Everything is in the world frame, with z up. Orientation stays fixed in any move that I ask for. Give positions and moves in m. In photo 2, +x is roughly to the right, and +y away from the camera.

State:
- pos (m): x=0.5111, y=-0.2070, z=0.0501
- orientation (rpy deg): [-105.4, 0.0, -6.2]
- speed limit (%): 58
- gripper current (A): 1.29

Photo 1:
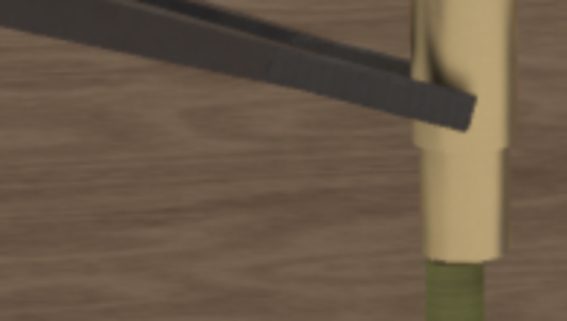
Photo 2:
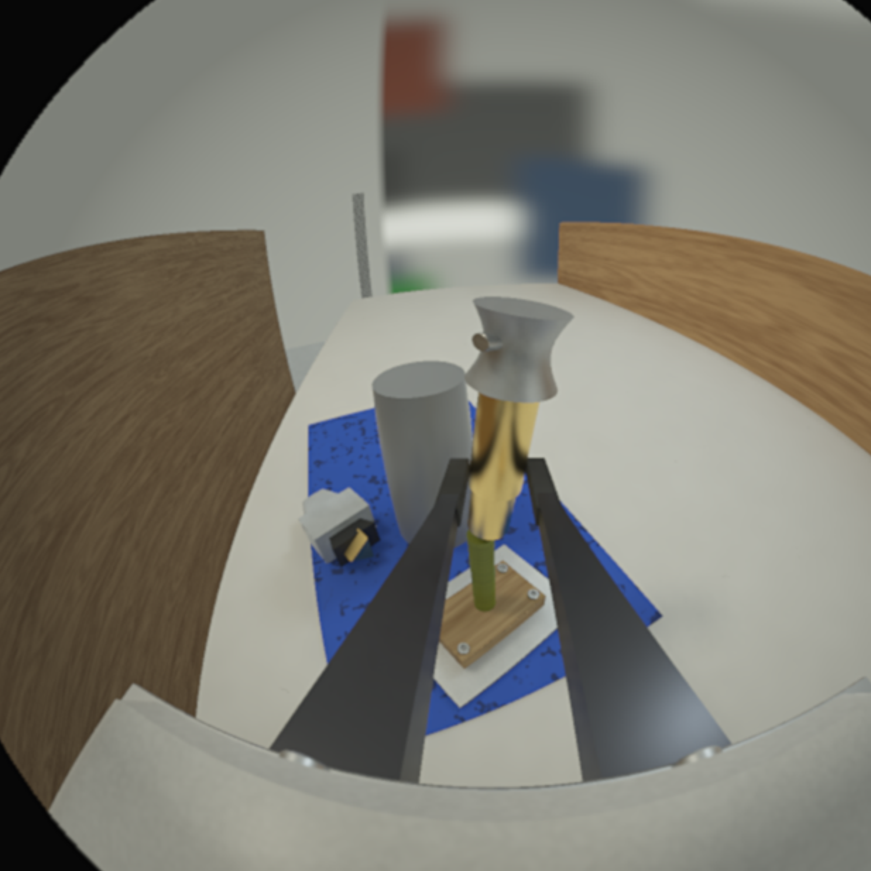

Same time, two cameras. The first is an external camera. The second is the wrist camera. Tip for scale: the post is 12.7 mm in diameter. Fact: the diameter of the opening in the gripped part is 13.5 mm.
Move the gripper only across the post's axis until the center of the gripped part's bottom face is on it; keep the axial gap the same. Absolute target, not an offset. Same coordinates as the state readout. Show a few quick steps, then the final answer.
Now at x=0.5111, y=-0.2070, z=0.0501
Move by x=-0.0039, y=-0.0025, z=0.0000
x: 0.5111 - 0.0039 = 0.5072
y: -0.2070 - 0.0025 = -0.2095
z: 0.0501 + 0.0000 = 0.0501
Answer: x=0.5072, y=-0.2095, z=0.0501

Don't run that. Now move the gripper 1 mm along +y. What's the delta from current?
x=0.0000, y=0.0010, z=0.0000
